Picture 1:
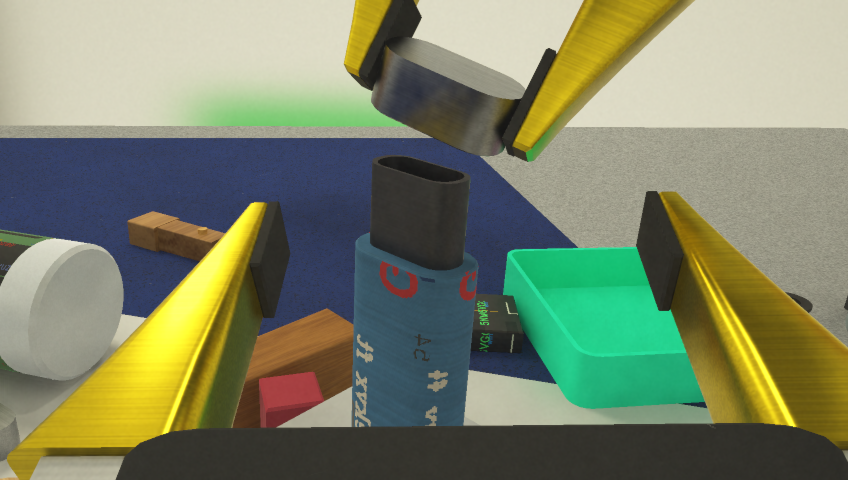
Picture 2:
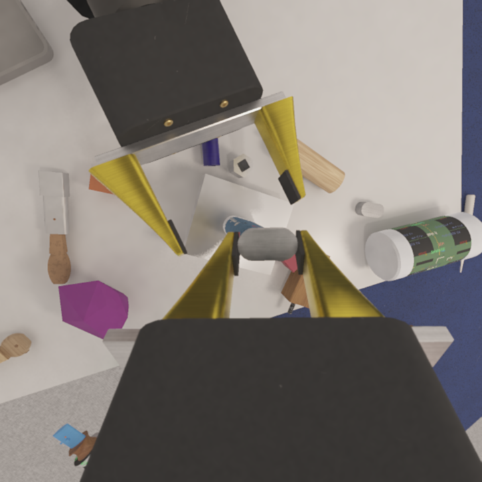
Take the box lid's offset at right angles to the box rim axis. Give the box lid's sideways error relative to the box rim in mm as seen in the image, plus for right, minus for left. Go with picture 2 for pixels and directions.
-6.7 mm

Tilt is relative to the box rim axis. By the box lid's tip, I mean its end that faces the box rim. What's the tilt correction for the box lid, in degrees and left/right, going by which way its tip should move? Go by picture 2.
16° left

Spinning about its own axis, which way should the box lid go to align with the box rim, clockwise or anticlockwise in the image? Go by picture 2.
It should go clockwise.

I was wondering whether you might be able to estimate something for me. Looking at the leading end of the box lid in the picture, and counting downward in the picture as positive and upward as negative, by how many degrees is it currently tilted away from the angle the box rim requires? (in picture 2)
+4°

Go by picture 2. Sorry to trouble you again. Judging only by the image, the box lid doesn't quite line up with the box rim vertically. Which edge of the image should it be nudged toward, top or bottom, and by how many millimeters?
Bottom, 7.8 mm

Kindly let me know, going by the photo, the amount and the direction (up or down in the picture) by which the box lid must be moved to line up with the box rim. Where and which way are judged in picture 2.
Down, 7.8 mm

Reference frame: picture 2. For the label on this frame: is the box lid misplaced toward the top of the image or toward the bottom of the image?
Top
